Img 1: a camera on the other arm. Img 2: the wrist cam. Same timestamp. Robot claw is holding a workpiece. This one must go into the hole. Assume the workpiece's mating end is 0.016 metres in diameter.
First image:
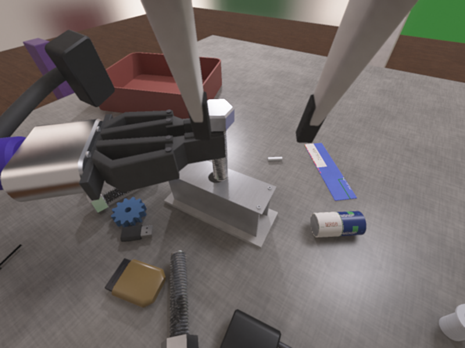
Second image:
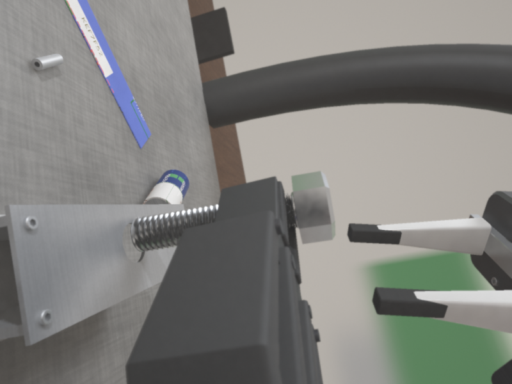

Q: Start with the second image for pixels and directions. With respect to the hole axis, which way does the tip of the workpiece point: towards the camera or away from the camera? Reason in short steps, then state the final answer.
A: If it were straight, the workpiece would be seen about 60° from end-on
It's seen about 62° from end-on
Its rear end leans 62 - 60 = 2° away from the camera, so its tip points towards the camera
Final answer: towards
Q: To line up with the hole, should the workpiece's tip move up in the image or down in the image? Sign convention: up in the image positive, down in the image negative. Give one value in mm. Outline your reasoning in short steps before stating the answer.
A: Tip at (139, 234), hole at (134, 242)
Gap along the axis ≈ 0.6 mm
Pushed straight in, it lands at (137, 234)
Its miss has a component of 7.0 px up in the image
Scale that way ≈ 2.27 px/mm
Offset = 7.0 / 2.27 = 3.1 mm
Final answer: -3.1
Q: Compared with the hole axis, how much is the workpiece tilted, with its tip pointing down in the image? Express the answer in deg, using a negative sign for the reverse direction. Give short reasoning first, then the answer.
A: Tip at (139, 234)
50 mm back along its center line: (248, 217)
If it were straight, that would be at (246, 212)
The difference has a component of 5.7 px down in the image
At about 2.37 px/mm, that's 5.7 / 2.37 = 2.4 mm
Its rear end leans asin(2.4 / 50) = 3° that way, so its tip points up in the image
Final answer: -3
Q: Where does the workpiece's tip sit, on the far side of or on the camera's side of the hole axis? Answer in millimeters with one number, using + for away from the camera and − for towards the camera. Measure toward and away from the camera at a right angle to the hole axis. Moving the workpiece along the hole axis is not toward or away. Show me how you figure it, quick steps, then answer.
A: The second image: tip at (139, 234), hole at (134, 242)
The first image: tip at (220, 175), hole at (216, 176)
Let g be the gap along the axis, d the offset away from the second image's camera, and s the offset downward in the second image
s ≈ -3.1 mm
In the second image it looks 2.5 mm out along the axis: 0.86 g + 0.51 d + 0.01 s = 2.5
In the first image it looks 0.6 mm out along the axis: 0.69 g - 0.41 d - 0.6 s = 0.6
Solving: g = 0.6 mm, d = 4.0 mm
Final answer: +4.0
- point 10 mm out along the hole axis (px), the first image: (215, 170)
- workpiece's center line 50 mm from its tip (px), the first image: (218, 140)
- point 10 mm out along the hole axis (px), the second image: (155, 238)
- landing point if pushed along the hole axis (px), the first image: (220, 176)
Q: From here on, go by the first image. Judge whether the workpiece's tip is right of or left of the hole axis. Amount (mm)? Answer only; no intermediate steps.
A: right, 5.0 mm
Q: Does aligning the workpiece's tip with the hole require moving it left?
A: yes
